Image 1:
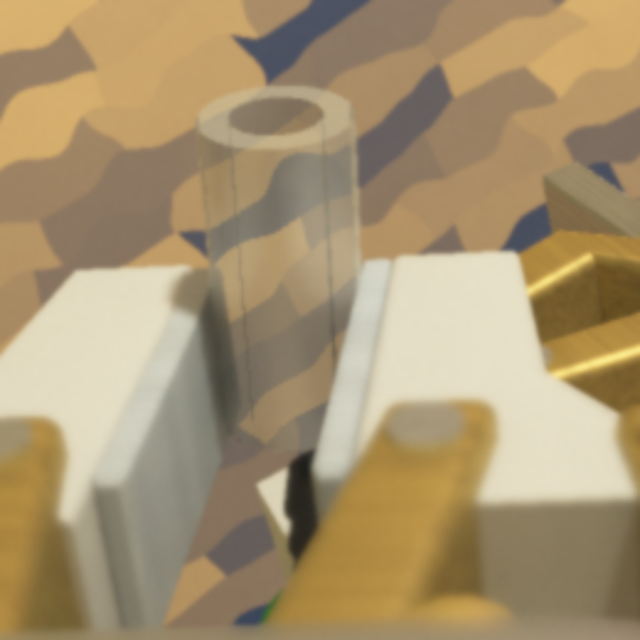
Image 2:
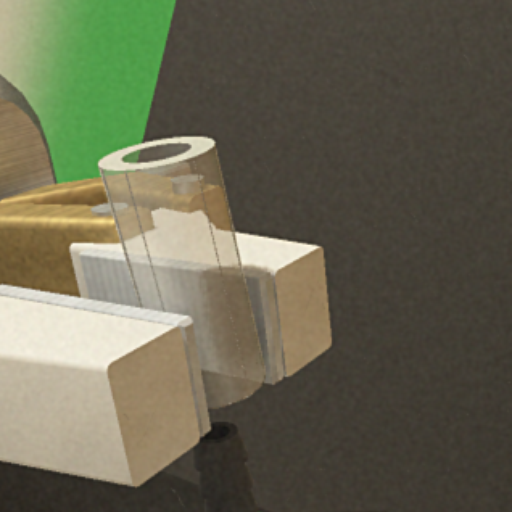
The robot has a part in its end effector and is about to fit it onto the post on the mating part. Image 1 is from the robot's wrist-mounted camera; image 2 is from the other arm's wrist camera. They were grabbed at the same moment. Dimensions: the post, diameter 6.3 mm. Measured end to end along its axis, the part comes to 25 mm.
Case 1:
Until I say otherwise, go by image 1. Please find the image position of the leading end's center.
(295, 410)
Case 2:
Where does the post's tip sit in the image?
(318, 467)
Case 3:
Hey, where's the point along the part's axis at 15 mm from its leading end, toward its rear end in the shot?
(284, 243)
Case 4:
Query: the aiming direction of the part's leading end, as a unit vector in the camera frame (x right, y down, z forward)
[-0.01, 0.91, 0.41]
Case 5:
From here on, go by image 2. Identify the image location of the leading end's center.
(216, 385)
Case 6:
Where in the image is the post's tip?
(215, 432)
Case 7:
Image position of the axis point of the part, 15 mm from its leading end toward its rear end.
(183, 255)
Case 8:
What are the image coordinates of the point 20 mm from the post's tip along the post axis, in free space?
(181, 260)
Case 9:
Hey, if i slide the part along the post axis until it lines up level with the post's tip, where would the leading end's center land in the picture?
(224, 427)
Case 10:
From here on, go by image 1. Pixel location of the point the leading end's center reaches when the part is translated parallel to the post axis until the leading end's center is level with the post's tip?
(301, 466)
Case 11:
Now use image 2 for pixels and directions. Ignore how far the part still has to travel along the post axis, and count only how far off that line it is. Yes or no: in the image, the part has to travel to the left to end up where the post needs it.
Yes
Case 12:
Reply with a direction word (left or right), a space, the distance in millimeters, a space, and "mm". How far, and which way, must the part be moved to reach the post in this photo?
left 1 mm
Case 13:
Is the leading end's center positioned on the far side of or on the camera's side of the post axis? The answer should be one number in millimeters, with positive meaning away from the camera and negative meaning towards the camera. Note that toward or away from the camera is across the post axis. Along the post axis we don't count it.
1
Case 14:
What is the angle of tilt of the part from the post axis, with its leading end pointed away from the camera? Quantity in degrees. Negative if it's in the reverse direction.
1
